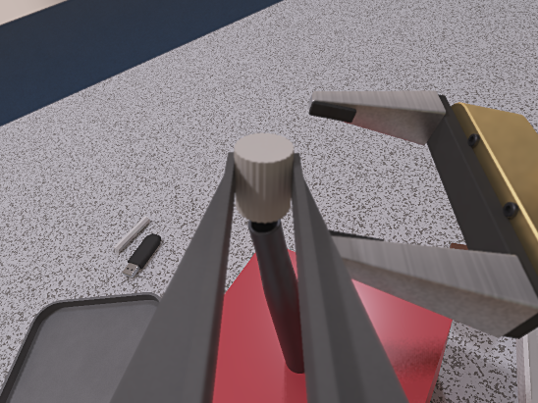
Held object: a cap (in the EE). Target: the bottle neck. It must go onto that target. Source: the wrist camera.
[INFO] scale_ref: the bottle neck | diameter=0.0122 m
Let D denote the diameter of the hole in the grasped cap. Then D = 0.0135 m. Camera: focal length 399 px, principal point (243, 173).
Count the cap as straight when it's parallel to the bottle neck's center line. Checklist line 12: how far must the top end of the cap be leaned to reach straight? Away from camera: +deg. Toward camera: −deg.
-6°
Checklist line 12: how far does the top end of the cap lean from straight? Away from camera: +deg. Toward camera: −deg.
6°
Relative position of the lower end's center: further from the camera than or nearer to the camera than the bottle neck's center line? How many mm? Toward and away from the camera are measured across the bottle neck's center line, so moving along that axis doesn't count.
Nearer, 3.7 mm
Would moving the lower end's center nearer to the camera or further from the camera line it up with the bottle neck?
Further
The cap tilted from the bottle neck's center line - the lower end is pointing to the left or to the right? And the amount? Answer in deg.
Left, 12 degrees
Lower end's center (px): (263, 205)
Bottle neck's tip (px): (264, 222)
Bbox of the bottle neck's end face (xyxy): [247, 210, 280, 235]
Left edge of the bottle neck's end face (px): (247, 226)
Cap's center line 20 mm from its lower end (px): (263, 153)
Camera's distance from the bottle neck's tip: 14.5 cm
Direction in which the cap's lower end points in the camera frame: [0.01, 0.83, 0.55]
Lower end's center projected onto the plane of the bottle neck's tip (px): (269, 229)
